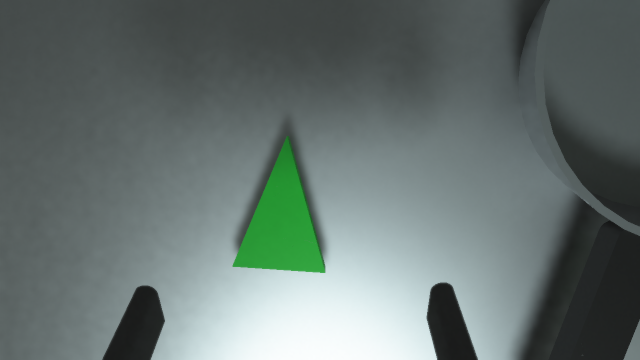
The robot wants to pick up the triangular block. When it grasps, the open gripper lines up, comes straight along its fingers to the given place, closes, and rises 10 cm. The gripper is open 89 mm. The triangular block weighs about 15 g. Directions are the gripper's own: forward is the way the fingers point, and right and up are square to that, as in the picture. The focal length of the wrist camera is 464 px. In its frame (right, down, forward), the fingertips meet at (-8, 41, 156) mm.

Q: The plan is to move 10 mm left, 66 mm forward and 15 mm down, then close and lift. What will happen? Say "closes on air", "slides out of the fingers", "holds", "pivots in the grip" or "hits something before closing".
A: holds
